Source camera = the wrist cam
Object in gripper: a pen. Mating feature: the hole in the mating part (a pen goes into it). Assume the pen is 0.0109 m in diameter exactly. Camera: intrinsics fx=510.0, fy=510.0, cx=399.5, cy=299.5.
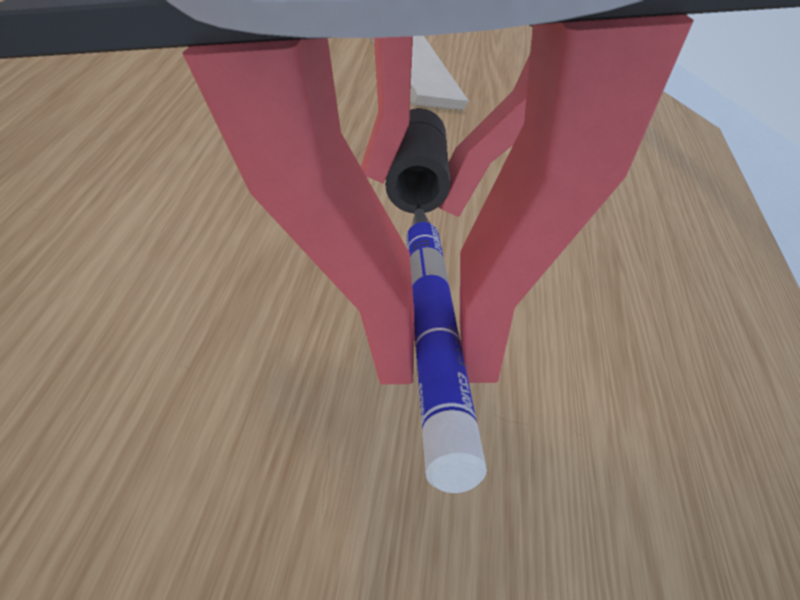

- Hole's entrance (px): (417, 186)
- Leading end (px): (418, 205)
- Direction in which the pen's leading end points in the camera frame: [-0.03, -0.56, 0.83]
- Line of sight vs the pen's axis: 24°
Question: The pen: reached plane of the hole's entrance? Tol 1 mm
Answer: No
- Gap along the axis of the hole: 4.2 mm
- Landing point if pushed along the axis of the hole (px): (418, 199)
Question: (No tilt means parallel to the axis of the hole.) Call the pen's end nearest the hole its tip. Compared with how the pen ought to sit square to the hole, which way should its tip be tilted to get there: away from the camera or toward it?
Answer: Toward it
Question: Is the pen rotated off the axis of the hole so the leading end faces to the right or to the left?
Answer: Left
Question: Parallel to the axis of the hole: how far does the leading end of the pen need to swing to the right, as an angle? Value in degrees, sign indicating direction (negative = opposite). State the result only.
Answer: +4
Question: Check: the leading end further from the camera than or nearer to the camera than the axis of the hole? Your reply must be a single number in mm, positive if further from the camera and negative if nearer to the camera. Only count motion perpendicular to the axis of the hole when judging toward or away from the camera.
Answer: +5.6
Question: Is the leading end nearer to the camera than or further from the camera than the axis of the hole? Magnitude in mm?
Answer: Further, 5.6 mm
